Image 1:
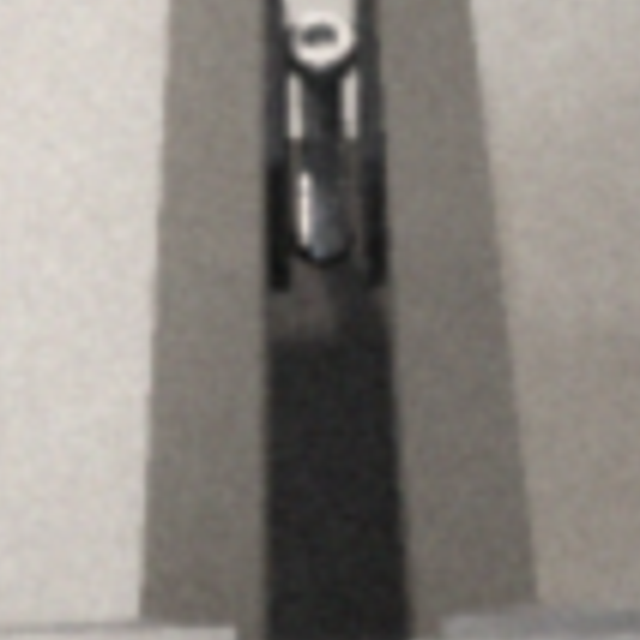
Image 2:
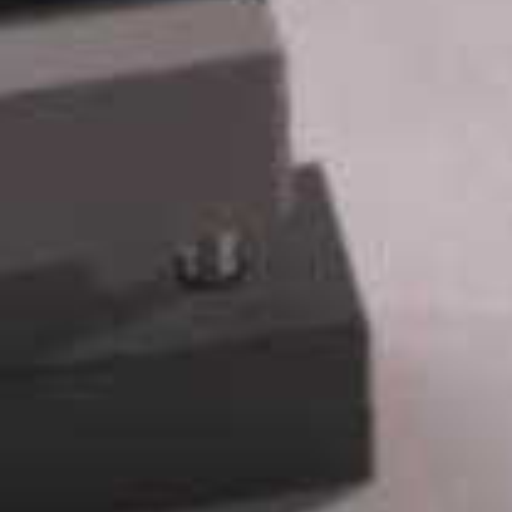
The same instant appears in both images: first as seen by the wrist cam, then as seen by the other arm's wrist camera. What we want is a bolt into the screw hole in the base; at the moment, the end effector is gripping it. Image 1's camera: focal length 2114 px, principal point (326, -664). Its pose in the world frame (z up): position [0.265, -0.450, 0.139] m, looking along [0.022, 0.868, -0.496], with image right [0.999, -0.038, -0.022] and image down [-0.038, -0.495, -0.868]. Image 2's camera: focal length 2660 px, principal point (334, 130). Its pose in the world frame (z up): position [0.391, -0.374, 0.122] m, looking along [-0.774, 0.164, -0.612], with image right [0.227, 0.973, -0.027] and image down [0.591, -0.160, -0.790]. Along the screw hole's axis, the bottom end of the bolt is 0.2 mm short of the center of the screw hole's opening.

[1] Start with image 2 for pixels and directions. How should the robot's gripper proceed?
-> It's lined up and straight, so push it straight in.
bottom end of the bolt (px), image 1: (327, 237)
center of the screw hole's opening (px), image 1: (322, 239)
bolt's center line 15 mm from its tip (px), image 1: (322, 88)
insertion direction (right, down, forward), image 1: [0.02, 0.87, 0.50]
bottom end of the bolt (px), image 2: (210, 269)
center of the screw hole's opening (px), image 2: (209, 267)
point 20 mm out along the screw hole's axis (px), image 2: (190, 5)
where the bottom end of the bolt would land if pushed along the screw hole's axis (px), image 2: (210, 270)
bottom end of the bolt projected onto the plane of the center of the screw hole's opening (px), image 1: (327, 239)
